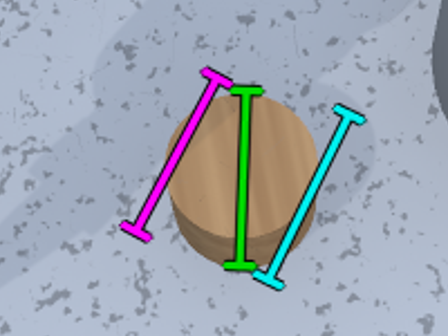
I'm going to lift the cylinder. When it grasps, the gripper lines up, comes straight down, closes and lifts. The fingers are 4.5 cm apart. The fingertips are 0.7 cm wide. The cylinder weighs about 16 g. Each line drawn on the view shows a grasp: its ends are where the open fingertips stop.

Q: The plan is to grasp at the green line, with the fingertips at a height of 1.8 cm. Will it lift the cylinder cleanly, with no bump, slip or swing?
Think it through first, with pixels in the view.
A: Open fingertips: [239, 265] and [246, 90]
Way in: clear.
The fingers overlap it by 0.8 cm from their tips.
Width at the pads: 3.5 cm
Once gripped, the pads press on it head-on.
Weight: about 16 g
Center of mass: [242, 182], 0.0 cm horizontally from the middle of where it's gripped
The pads can hold that.
Answer: Yes.
